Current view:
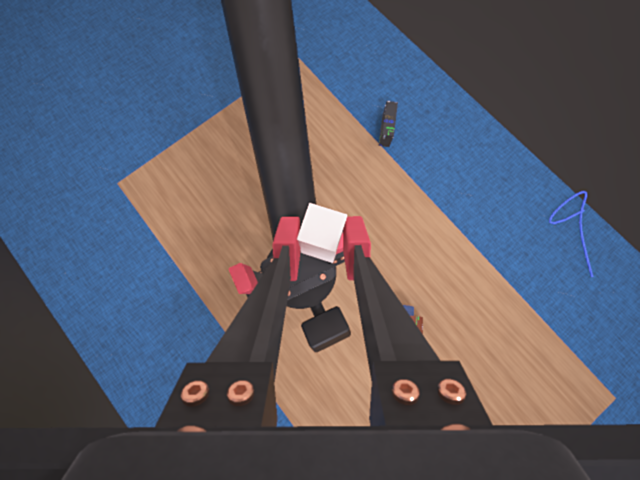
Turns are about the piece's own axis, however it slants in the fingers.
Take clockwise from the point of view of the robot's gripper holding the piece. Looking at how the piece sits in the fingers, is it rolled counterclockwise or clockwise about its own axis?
clockwise
